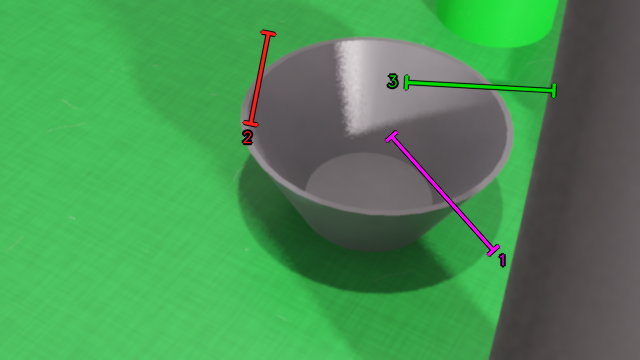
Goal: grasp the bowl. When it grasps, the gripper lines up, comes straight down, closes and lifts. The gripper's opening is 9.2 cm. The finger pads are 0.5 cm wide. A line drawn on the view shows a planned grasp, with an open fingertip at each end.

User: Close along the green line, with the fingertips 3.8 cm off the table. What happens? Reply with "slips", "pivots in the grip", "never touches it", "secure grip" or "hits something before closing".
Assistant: hits something before closing
